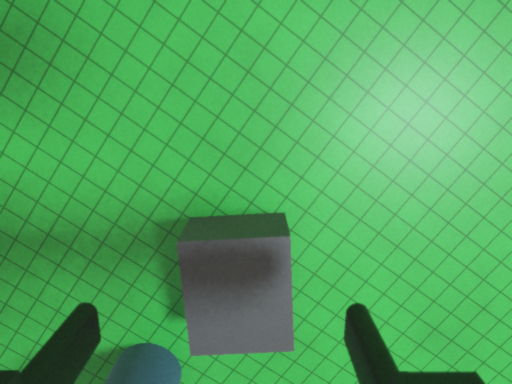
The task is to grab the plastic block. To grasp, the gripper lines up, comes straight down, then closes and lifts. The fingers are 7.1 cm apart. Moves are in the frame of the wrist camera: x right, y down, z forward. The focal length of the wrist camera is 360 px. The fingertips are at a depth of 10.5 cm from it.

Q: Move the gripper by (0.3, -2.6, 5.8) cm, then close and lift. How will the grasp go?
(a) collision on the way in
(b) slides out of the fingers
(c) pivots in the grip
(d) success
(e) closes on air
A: d

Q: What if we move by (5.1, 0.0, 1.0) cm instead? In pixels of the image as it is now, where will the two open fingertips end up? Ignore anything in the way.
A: (272, 311) and (494, 311)

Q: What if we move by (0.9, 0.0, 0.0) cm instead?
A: (132, 322) and (375, 323)

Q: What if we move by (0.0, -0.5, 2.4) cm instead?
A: (129, 285) and (327, 286)

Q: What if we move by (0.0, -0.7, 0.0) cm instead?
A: (101, 298) and (343, 298)

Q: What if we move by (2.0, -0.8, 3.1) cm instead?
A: (187, 272) and (376, 272)

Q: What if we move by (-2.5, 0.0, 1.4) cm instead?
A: (43, 307) and (256, 307)

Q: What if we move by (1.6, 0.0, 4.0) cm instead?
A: (182, 286) and (359, 287)
